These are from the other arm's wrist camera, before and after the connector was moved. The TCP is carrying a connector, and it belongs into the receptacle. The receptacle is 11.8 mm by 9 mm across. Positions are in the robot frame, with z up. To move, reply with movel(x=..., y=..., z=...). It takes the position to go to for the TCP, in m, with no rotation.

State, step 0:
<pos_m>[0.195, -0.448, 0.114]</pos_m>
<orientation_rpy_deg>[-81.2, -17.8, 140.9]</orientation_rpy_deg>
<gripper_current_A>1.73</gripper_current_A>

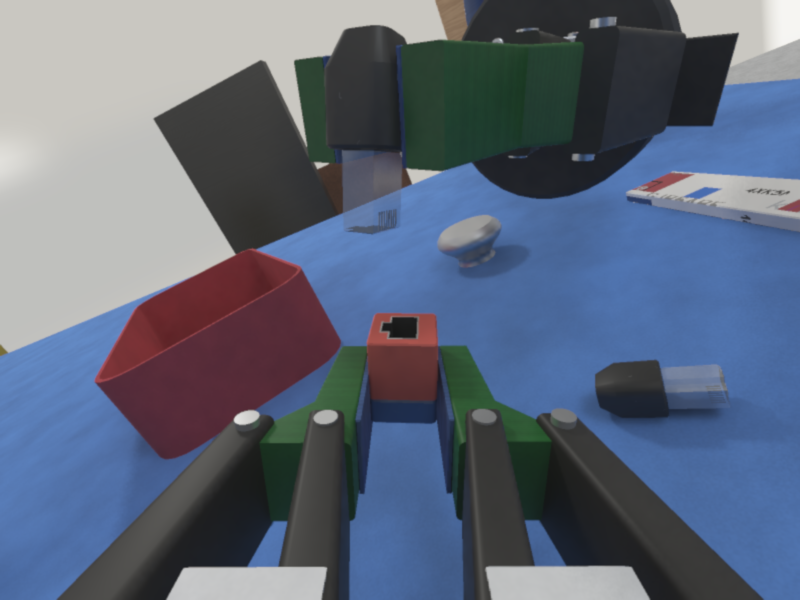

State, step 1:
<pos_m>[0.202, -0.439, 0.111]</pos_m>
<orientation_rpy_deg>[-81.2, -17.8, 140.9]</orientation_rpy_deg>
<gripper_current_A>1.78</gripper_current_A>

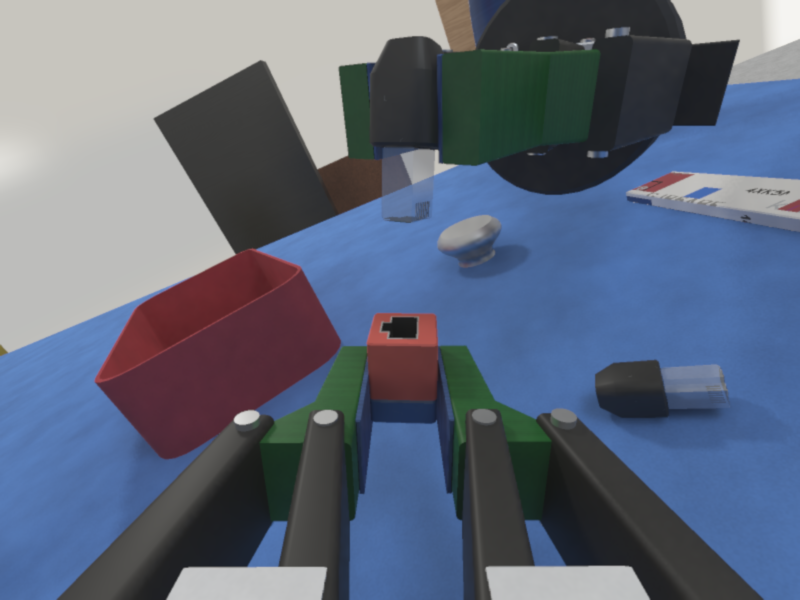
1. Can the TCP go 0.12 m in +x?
movel(x=0.322, y=-0.439, z=0.111)
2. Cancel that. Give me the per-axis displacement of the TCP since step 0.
[0.007, 0.009, -0.003]
